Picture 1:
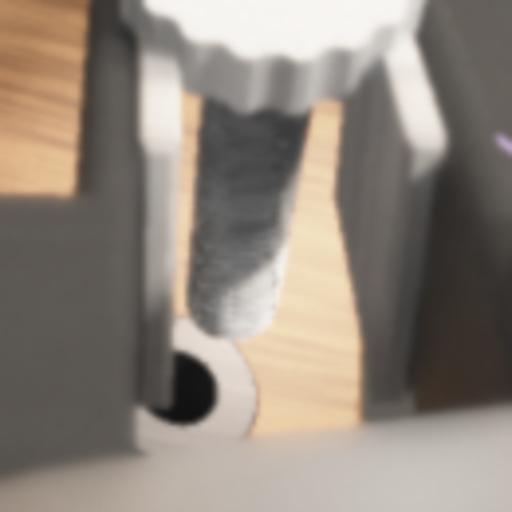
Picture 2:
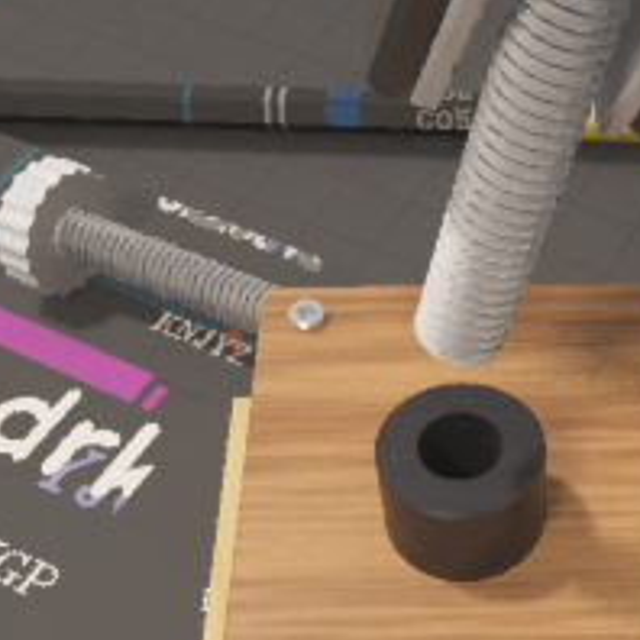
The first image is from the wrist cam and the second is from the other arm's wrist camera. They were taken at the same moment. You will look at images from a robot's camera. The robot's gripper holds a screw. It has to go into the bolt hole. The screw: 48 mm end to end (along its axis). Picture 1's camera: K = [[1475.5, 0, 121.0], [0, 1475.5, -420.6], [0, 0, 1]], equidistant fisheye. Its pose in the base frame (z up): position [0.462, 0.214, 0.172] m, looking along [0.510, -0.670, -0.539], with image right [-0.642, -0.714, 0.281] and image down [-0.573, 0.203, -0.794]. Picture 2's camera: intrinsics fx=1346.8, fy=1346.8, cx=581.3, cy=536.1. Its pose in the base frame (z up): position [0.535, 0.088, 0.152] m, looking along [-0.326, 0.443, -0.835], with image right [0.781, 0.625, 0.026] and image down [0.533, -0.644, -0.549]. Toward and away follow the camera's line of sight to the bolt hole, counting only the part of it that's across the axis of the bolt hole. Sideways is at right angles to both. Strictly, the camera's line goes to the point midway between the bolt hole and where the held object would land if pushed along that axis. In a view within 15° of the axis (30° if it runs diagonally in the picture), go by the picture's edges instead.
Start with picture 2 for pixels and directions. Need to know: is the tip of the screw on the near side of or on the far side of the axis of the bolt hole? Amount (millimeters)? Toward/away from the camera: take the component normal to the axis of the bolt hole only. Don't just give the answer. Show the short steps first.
Picture 2: bottom at [458, 334], bolt hole at [460, 445]
Picture 1: bottom at [230, 303], bolt hole at [177, 387]
Let g be the gap along the axis, d the offset away from picture 2's camera, and s the offset to the right in picture 2
s ≈ 0.6 mm
In picture 2 it looks 9.5 mm out along the axis: 0.61 g + 0.8 d = 9.5
In picture 1 it looks 8.5 mm out along the axis: 0.51 g - 0.73 d - 0.46 s = 8.5
Solving: g = 16.4 mm, d = -0.6 mm
Final answer: Near side, 0.6 mm
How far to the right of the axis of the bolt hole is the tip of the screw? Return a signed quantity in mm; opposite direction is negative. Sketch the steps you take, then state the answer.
Bottom at [458, 334], bolt hole at [460, 445]
Gap along the axis ≈ 16.5 mm
Pushed straight in, it lands at [467, 450]
Its miss has a component of 6.5 px right
Scale that way ≈ 10.45 px/mm
Offset = 6.5 / 10.45 = 0.6 mm
Final answer: +0.6
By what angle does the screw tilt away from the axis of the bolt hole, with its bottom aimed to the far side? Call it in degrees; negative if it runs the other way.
-1
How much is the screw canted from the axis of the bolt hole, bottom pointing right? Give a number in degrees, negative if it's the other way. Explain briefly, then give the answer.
Bottom at [458, 334]
30 mm back along its center line: [558, 38]
If it were straight, that would be at [435, 32]
The difference has a component of 122.6 px right
At about 14.76 px/mm, that's 122.6 / 14.76 = 8.3 mm
Its back end leans asin(8.3 / 30) = 16° that way, so its bottom points left
Final answer: -16
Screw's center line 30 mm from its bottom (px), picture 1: [256, 104]
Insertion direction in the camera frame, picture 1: [-0.28, 0.79, 0.54]
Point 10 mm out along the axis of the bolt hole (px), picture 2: [454, 378]
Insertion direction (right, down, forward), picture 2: [-0.03, 0.55, 0.84]
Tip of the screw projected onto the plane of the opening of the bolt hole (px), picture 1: [170, 380]
